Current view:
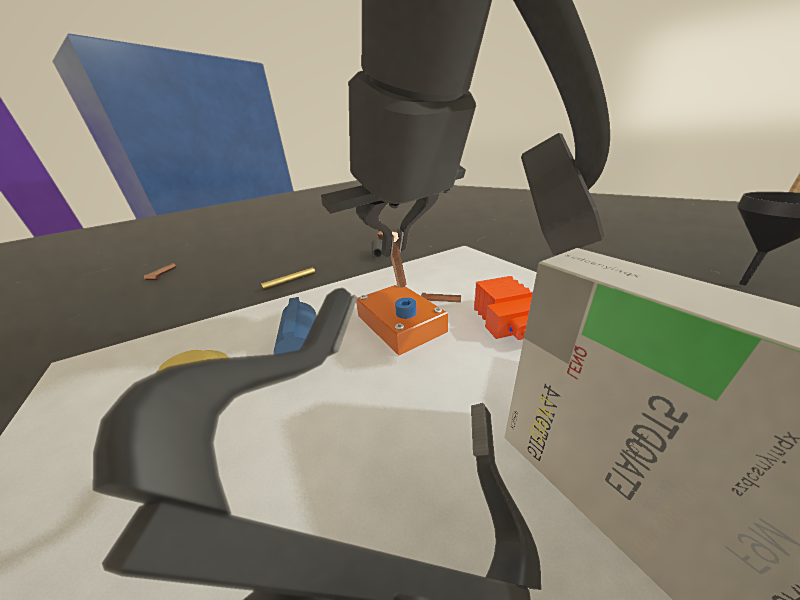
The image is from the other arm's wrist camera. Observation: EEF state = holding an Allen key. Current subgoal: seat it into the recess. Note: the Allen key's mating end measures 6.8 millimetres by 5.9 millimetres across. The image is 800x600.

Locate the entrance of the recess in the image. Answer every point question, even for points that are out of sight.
(405, 302)
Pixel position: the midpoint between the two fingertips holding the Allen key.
(393, 252)
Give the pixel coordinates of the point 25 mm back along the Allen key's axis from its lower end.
(394, 252)
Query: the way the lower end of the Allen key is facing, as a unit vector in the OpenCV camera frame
[0.19, 0.88, 0.44]
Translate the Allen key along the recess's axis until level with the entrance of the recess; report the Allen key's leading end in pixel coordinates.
(403, 304)
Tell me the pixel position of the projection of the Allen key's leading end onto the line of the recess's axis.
(404, 284)
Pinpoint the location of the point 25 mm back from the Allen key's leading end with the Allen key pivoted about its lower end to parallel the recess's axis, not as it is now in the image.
(399, 252)
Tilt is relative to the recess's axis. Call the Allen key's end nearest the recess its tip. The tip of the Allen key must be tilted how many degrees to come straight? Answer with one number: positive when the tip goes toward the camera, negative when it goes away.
-4°
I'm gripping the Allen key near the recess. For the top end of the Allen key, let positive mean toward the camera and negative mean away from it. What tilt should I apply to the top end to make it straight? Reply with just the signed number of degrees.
4
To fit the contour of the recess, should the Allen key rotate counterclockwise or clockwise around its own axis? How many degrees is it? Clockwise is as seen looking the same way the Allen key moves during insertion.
Can't tell exactly from this view: probably between 16° clockwise and 33° counterclockwise. A closer look or another angle would help.
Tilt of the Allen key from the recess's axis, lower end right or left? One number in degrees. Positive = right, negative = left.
+8
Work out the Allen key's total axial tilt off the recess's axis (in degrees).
9°
